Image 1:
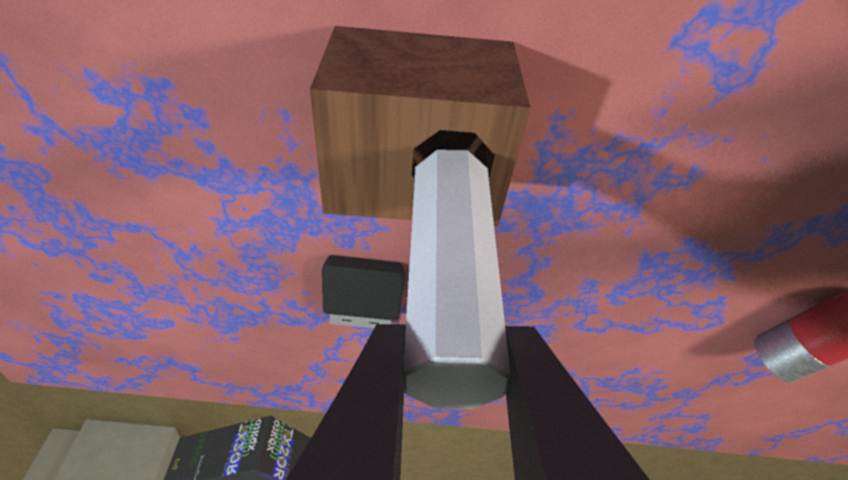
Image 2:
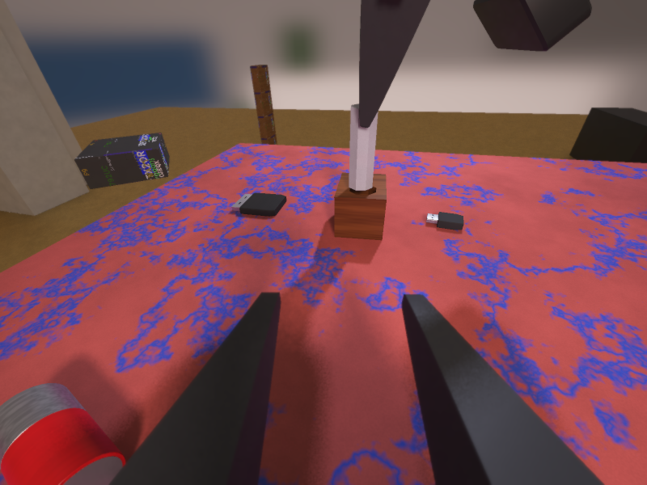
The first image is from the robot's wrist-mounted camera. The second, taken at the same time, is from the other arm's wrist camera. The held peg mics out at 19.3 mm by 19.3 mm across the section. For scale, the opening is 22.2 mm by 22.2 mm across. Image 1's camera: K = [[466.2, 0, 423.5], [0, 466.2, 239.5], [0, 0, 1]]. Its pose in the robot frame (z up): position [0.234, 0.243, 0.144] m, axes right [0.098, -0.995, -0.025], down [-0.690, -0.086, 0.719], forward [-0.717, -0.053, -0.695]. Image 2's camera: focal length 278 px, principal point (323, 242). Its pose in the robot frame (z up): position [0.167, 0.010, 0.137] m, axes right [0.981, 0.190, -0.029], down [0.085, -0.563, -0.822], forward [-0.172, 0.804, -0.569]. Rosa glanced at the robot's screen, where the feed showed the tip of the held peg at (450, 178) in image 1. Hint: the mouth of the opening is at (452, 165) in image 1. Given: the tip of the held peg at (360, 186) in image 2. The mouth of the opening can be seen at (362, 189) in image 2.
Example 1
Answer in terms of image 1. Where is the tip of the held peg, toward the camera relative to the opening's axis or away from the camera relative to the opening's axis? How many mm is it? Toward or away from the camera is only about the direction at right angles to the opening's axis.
Away, 2 mm
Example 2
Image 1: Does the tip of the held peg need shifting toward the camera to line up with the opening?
Yes
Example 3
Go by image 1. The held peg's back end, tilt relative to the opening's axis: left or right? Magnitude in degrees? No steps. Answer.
0°
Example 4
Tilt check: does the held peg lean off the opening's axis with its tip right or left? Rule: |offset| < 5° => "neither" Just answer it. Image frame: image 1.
neither
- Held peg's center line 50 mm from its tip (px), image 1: (454, 333)
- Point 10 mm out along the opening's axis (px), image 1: (452, 188)
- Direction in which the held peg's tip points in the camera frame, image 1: [0.03, -0.72, 0.69]
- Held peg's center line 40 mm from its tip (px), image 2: (362, 136)
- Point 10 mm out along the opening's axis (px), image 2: (363, 178)
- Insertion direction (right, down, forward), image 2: [0.03, 0.82, 0.57]
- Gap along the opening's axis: 3 mm
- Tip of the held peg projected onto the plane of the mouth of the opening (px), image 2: (360, 189)
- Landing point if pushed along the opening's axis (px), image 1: (450, 171)
